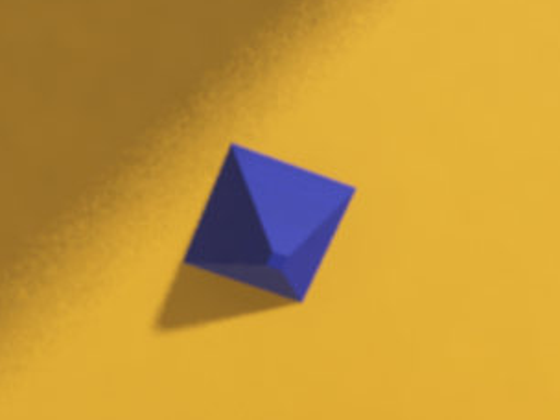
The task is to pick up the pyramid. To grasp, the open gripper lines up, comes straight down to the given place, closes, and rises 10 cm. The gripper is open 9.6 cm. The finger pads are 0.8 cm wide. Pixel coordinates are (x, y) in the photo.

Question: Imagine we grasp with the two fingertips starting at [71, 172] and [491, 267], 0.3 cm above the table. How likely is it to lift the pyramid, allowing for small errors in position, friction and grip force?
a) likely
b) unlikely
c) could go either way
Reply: c
